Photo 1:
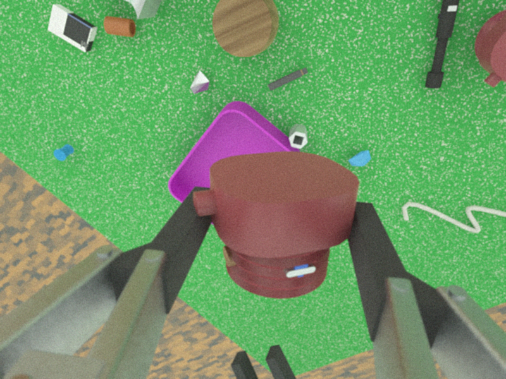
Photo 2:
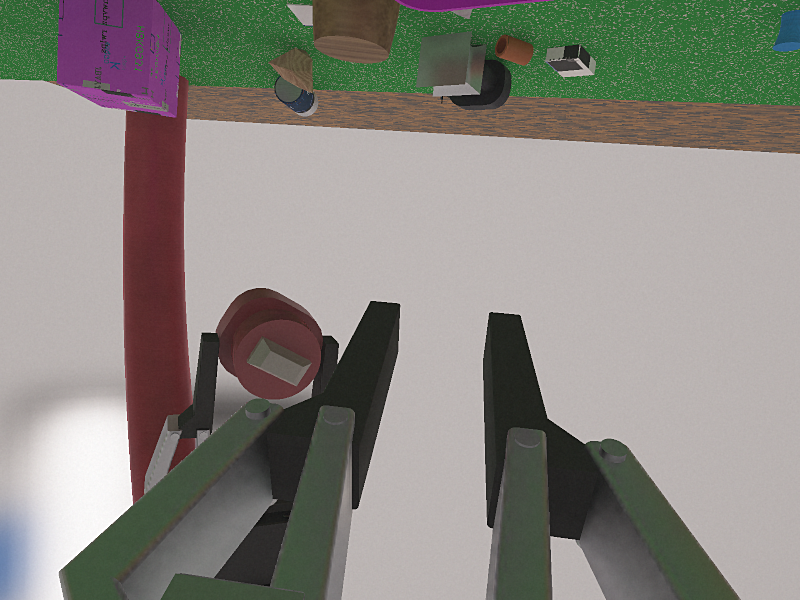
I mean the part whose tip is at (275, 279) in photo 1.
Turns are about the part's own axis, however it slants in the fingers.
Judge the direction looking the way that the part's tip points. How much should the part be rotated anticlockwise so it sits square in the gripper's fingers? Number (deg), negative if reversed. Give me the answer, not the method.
-26.3

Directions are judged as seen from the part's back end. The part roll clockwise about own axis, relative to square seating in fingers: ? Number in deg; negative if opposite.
-26.3

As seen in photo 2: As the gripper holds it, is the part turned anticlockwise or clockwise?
Clockwise

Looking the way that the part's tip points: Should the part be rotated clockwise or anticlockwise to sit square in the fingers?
Clockwise
